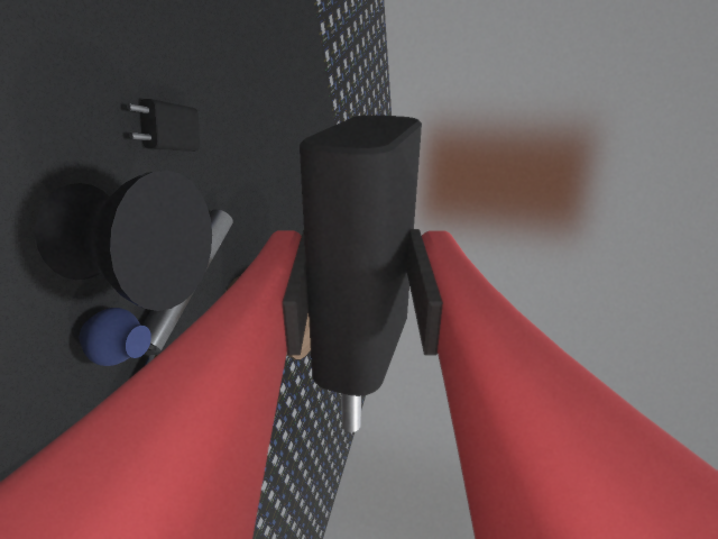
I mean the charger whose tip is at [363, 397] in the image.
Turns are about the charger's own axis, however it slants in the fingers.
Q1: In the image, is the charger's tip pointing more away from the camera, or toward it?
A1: away
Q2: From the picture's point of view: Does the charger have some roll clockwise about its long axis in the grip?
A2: yes
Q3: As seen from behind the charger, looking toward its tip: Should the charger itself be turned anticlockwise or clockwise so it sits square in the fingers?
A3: anticlockwise
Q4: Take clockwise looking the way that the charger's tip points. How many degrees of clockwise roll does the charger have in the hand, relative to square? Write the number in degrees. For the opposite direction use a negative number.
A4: 17.4
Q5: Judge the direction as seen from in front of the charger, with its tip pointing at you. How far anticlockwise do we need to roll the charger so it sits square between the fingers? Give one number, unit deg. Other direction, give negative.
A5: -17.4
